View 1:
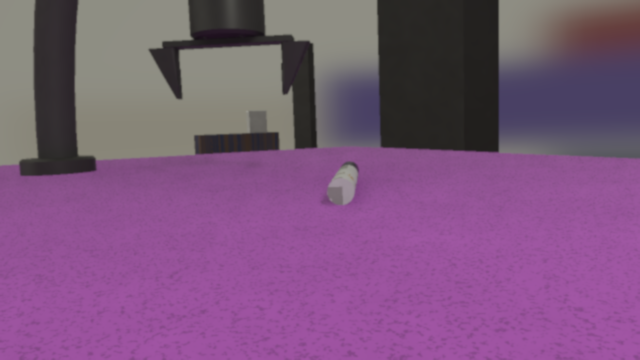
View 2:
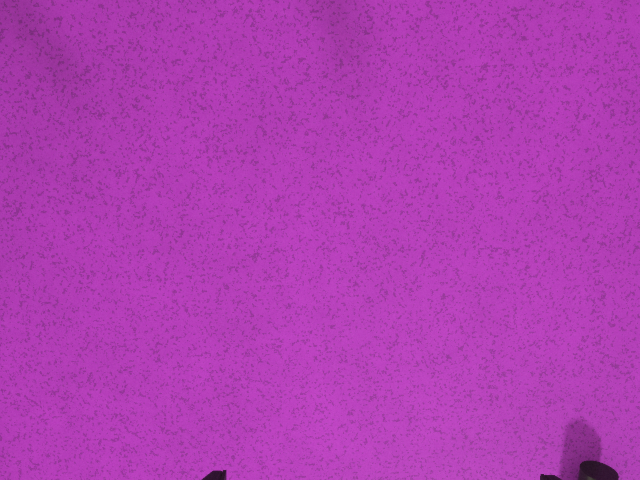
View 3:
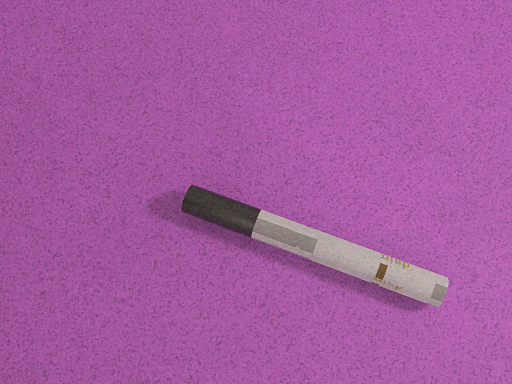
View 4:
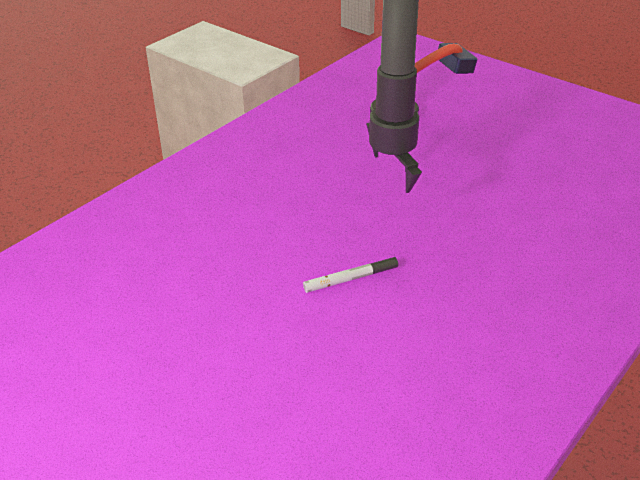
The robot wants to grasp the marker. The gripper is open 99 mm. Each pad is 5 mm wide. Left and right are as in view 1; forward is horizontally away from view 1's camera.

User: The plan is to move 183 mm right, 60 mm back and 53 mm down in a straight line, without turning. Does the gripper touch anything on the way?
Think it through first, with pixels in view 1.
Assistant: Path of the gripper's tip: (231, 96) to (437, 147)
Height above the table: 79 mm to 25 mm
Nothing is in the way.
Answer: No.
